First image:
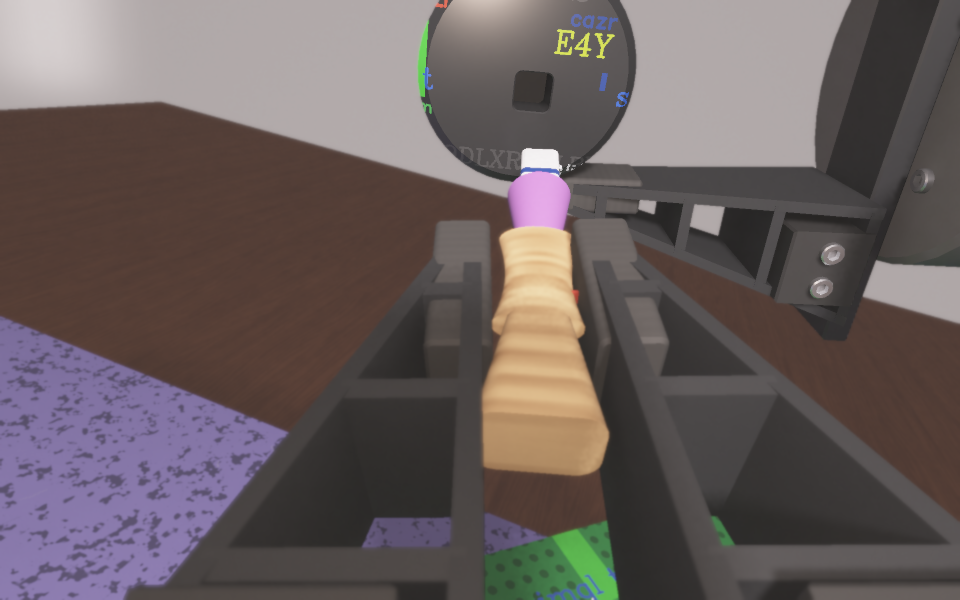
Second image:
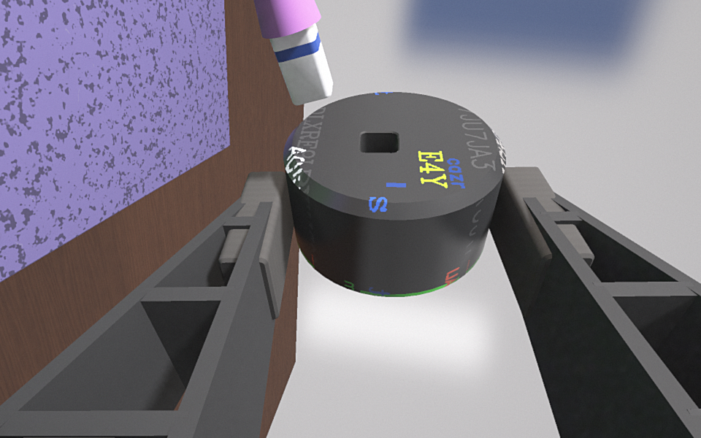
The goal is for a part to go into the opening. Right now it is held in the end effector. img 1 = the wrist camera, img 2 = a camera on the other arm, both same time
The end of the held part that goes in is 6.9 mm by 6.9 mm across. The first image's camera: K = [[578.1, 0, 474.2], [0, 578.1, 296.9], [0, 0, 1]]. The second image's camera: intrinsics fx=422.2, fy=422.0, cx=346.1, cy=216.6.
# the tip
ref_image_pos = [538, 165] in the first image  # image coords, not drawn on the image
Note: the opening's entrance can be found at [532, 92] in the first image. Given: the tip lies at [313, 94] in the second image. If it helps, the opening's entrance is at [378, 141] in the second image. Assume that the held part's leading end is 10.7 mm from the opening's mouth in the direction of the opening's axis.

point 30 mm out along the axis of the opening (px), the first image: [548, 122]
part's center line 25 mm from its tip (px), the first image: [538, 240]
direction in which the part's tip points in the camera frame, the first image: [0.09, -0.65, 0.75]
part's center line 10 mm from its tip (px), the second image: [294, 36]
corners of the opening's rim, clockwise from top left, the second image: [360, 131], [397, 131], [398, 152], [359, 151]
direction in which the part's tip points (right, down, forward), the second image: [0.26, 0.76, 0.59]
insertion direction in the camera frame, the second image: [0.03, 0.74, 0.67]
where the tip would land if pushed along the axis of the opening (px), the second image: [318, 146]
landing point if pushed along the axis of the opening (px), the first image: [534, 151]

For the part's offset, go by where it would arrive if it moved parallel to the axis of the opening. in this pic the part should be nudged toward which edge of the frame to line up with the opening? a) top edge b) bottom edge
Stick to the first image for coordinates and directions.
a

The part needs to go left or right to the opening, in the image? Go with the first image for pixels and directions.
Left

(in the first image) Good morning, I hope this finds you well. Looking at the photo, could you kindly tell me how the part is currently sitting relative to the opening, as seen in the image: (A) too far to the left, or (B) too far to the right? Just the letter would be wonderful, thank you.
B

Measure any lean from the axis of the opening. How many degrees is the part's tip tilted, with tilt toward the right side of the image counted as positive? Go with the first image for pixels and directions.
4°

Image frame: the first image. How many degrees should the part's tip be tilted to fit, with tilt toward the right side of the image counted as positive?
-4°

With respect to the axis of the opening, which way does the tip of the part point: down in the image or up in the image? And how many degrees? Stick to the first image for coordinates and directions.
13° up

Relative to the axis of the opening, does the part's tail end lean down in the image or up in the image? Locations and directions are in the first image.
down

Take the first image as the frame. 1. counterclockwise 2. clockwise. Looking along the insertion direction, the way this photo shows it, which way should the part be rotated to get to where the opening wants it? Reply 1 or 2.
2

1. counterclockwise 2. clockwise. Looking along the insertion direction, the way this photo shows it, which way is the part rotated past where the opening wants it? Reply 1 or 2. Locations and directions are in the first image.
1
